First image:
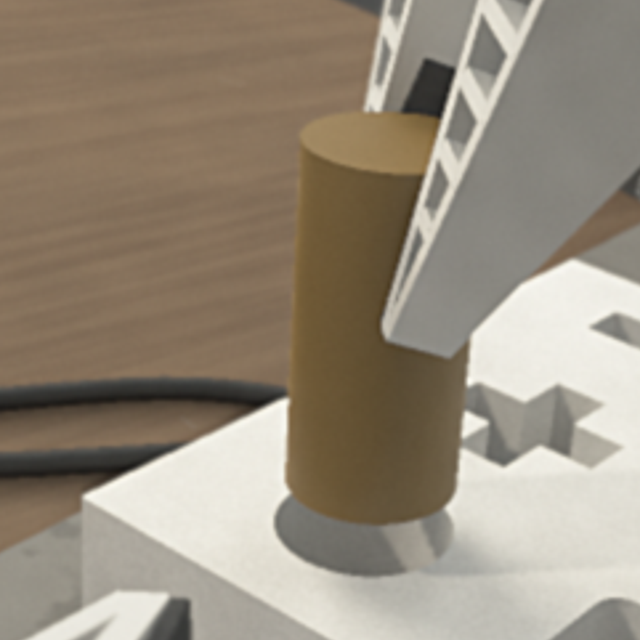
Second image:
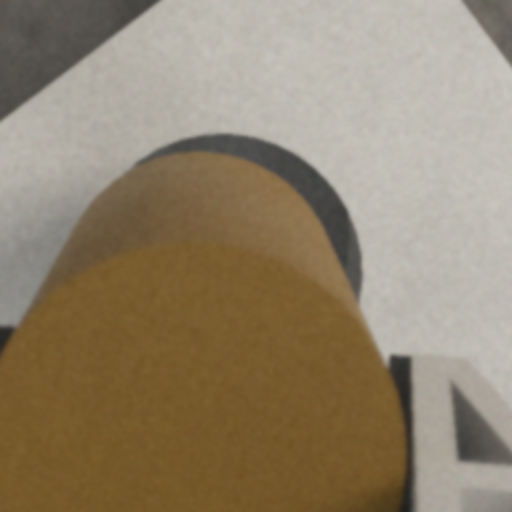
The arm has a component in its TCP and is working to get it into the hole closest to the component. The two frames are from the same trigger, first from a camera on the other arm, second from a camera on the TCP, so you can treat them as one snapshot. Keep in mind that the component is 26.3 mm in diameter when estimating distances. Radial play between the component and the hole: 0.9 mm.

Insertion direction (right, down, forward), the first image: [-0.12, 0.90, 0.42]
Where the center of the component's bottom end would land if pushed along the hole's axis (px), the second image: [201, 272]
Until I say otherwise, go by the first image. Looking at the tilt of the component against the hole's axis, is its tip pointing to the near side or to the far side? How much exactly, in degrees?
1° to the near side
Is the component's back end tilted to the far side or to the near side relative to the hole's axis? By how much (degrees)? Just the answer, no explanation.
1° to the far side
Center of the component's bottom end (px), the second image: [198, 291]
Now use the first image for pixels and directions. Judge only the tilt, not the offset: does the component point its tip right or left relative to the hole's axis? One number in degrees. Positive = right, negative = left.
1
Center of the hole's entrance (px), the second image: [222, 273]
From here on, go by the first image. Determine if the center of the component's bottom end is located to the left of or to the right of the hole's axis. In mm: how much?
0.4 mm right
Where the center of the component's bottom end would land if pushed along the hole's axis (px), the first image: [366, 531]
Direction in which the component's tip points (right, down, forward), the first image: [-0.10, 0.91, 0.40]
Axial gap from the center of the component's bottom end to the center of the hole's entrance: 9.6 mm
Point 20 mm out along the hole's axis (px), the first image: [374, 412]
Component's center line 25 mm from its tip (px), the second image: [196, 350]
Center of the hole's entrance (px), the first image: [364, 524]
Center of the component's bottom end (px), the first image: [371, 478]
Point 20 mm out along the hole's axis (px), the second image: [218, 316]
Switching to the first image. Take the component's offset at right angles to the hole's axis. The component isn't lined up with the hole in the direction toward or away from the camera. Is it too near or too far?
Too near
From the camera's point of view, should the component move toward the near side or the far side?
Toward the far side.
